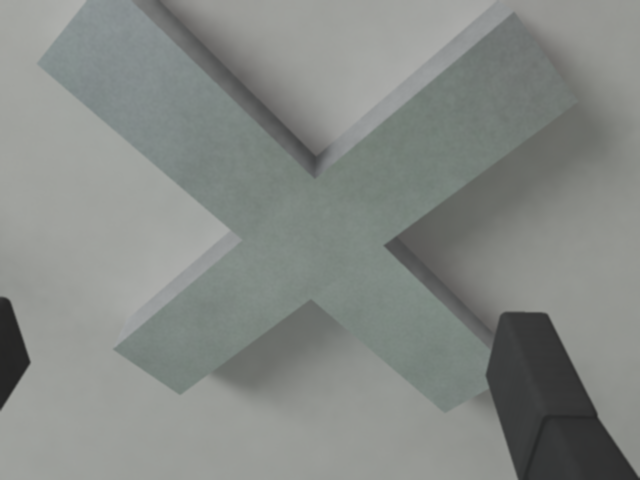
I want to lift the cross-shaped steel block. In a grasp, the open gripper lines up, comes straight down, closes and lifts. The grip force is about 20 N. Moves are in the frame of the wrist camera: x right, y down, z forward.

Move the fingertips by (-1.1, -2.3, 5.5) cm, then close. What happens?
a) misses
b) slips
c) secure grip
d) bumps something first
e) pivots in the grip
d

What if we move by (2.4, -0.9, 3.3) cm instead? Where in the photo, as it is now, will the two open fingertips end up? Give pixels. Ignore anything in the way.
(212, 264) and (557, 274)

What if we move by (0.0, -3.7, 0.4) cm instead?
(34, 106) and (484, 118)
